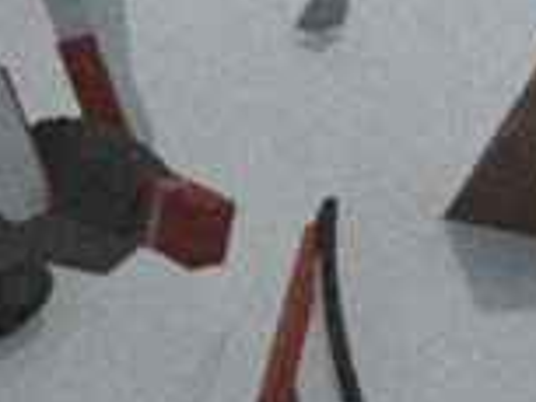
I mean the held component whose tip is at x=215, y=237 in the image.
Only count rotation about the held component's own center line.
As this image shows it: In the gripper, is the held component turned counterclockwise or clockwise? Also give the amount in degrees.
clockwise, 18.8°

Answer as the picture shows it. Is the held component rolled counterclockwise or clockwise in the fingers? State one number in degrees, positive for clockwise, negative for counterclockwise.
18.8
